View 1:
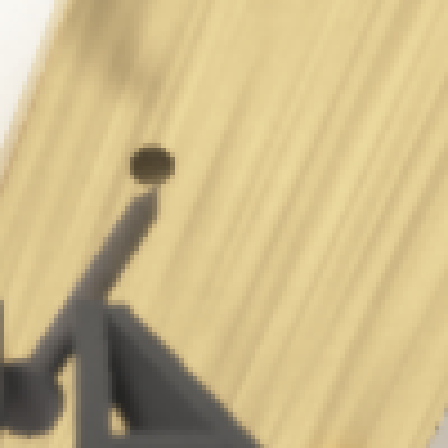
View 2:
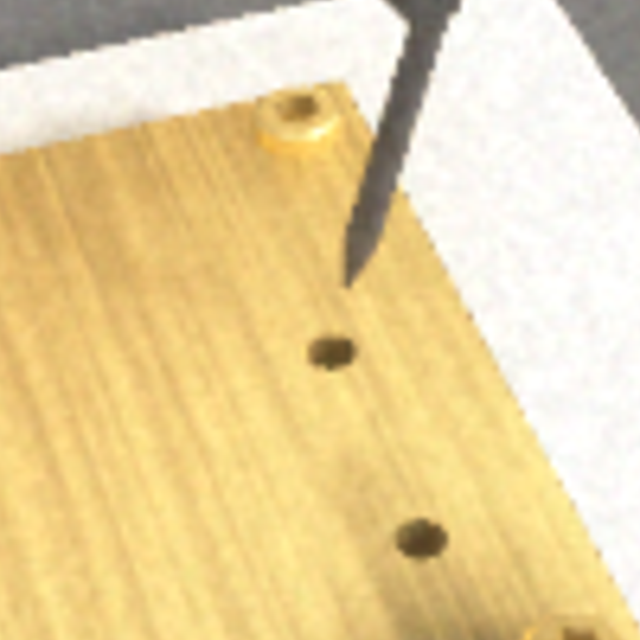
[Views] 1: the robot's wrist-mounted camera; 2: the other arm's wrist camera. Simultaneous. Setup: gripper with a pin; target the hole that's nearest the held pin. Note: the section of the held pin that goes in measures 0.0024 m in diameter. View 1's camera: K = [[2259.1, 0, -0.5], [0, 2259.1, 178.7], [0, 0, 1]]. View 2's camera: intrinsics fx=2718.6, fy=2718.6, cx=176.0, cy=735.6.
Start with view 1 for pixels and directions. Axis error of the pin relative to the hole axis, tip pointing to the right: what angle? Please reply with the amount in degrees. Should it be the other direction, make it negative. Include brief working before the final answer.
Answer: Tip at [157, 188]
30 mm back along its center line: [24, 397]
If it were straight, that would be at [175, 424]
The difference has a component of 148.7 px to the left
At about 15.62 px/mm, that's 148.7 / 15.62 = 9.5 mm
Its tail end leans asin(9.5 / 30) = 18° that way, so its tip points to the right
So: 18
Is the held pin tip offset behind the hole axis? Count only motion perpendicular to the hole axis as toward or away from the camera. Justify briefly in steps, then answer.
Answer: View 1: tip at [157, 188], hole at [152, 165]
View 2: tip at [346, 289], hole at [331, 352]
Let g be the gap along the axis, d the offset away from view 1's camera, and s the offset to the right in view 1
s ≈ 0.3 mm
In view 1 it looks 1.8 mm out along the axis: 0.49 g + 0.87 d = 1.8
In view 2 it looks 4.2 mm out along the axis: 0.75 g + 0.51 d - 0.43 s = 4.2
Solving: g = 7.1 mm, d = -1.9 mm
So: no
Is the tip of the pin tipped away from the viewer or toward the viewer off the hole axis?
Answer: away
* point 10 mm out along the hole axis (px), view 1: [157, 231]
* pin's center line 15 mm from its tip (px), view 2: [407, 92]
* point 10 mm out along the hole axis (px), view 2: [328, 240]
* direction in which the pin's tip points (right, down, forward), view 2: [-0.22, 0.74, 0.63]
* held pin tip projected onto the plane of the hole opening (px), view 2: [347, 368]
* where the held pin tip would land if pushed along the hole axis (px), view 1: [153, 142]
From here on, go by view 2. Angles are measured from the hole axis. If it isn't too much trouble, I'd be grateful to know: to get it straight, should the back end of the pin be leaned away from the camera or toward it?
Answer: Toward
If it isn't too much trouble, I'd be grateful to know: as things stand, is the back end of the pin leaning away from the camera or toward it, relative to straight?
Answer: Away
